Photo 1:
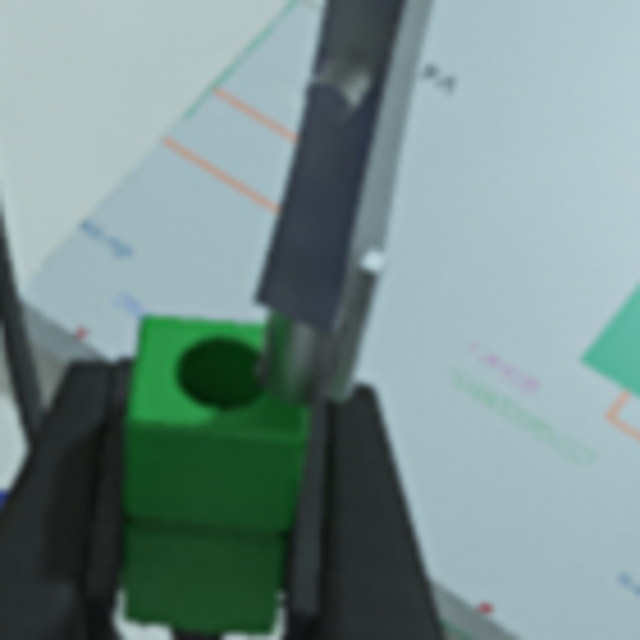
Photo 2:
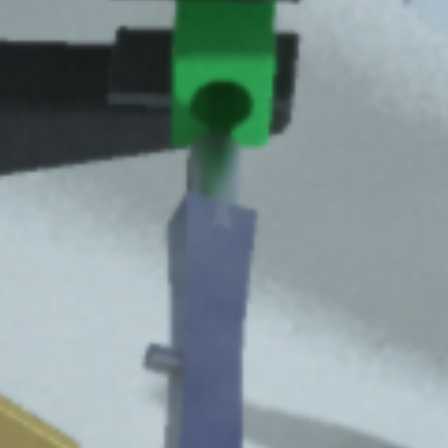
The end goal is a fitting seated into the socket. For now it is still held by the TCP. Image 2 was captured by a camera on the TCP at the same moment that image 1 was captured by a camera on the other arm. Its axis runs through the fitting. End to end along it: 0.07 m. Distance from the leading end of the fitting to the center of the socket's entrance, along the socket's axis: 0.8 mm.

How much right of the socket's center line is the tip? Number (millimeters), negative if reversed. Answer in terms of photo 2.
-0.4

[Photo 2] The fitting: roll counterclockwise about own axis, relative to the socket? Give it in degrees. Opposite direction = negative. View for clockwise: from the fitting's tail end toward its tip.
-22

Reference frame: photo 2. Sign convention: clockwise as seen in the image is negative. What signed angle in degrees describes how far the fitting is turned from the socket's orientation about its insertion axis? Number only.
-22

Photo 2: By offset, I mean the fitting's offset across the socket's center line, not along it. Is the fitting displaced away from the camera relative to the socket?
Yes

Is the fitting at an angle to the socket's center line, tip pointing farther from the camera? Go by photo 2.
No
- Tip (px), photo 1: [297, 375]
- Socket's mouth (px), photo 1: [221, 372]
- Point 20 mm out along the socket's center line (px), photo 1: [244, 122]
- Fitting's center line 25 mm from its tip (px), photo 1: [370, 45]
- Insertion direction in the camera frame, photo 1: [0.04, 0.61, 0.80]
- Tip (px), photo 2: [214, 150]
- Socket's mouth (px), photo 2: [220, 106]
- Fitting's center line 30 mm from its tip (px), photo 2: [203, 413]
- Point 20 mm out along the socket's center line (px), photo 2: [214, 269]
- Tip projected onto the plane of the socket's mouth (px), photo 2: [214, 144]
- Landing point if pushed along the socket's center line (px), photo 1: [296, 384]
